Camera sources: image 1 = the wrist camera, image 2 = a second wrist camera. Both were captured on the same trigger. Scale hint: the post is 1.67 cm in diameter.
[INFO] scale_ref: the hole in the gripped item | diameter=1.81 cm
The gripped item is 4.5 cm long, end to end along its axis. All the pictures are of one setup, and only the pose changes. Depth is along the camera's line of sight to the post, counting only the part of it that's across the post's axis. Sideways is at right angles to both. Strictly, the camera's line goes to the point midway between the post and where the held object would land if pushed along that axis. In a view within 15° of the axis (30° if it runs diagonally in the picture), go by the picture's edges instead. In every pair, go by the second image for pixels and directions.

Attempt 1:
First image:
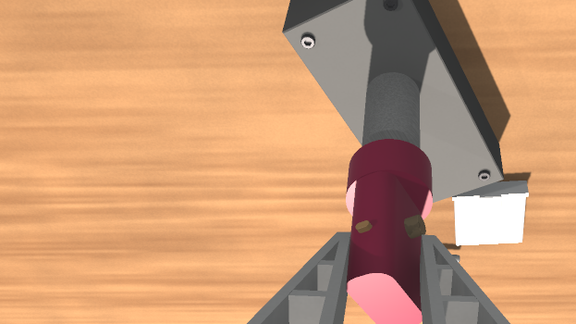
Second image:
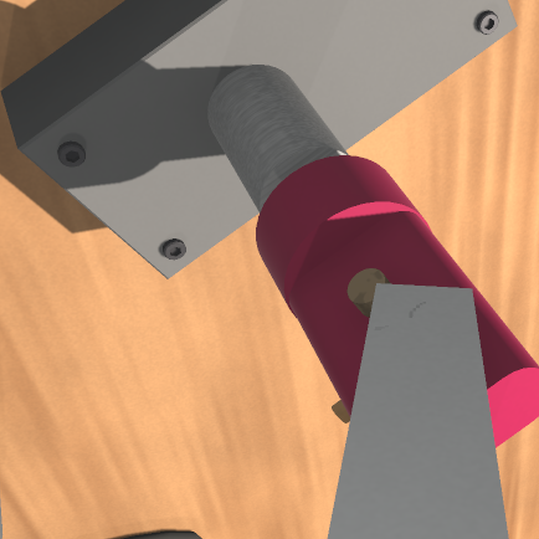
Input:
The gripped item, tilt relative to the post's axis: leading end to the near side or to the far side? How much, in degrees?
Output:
0°
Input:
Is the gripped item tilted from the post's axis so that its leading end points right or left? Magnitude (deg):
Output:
0°
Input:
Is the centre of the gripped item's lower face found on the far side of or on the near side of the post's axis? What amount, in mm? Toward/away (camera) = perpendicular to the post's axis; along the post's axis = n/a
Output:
0 mm

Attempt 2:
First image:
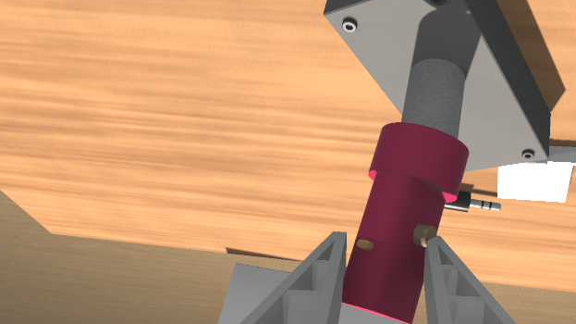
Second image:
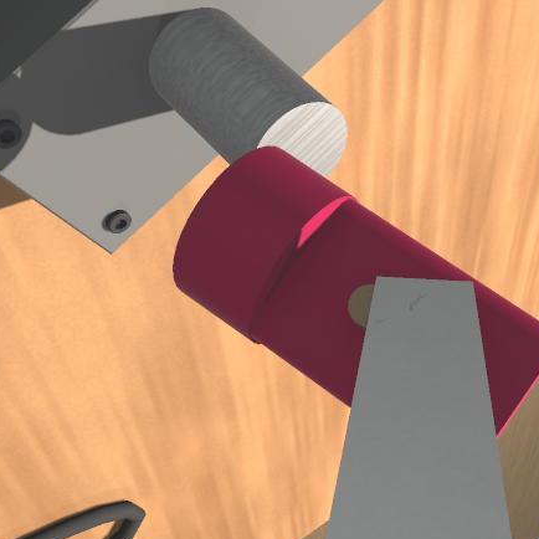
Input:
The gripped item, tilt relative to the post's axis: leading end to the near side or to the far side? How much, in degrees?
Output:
16° to the near side
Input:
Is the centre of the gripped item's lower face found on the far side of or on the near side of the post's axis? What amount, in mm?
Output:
8 mm to the near side

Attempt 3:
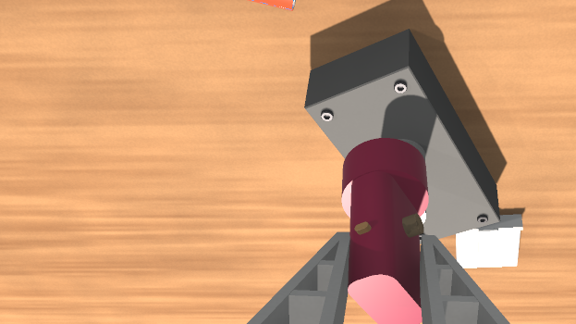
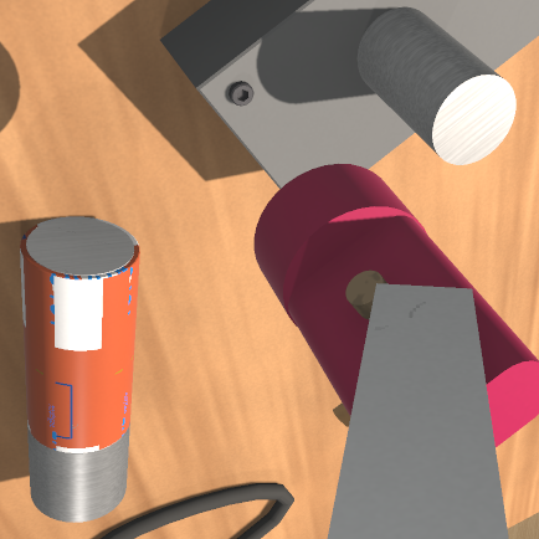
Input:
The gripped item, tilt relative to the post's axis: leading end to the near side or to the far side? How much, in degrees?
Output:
4° to the far side
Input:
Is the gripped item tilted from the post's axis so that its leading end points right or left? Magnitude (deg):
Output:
1° right

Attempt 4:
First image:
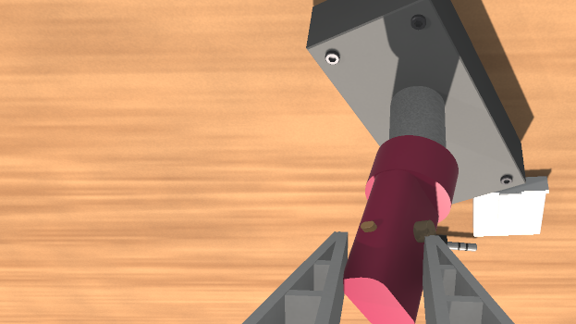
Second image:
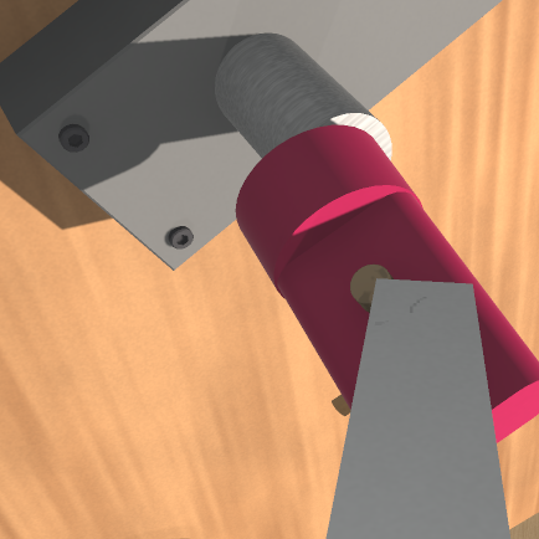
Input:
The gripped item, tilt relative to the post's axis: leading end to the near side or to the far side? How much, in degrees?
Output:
9° to the near side
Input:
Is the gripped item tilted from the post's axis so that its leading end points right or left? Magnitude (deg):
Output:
7° right
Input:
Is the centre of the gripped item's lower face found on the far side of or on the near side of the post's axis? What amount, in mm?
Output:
3 mm to the near side

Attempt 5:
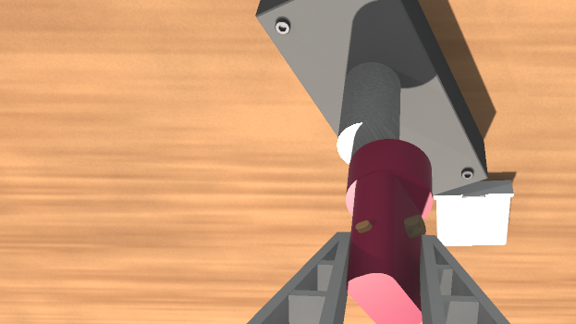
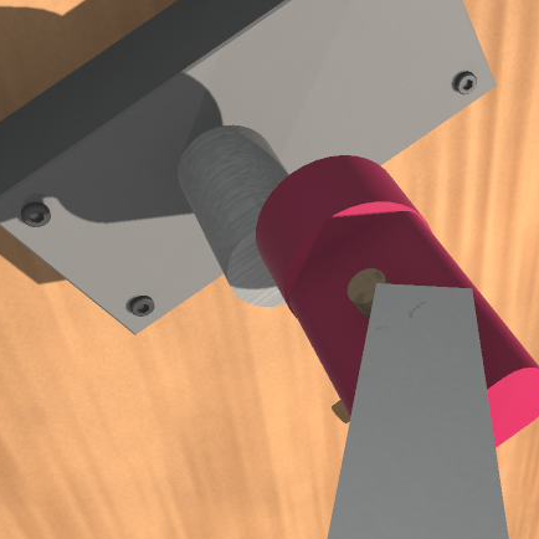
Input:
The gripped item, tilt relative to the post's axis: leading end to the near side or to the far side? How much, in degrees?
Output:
0°
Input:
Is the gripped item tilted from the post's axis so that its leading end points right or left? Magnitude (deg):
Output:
0°
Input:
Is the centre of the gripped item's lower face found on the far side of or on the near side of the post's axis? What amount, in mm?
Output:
3 mm to the near side
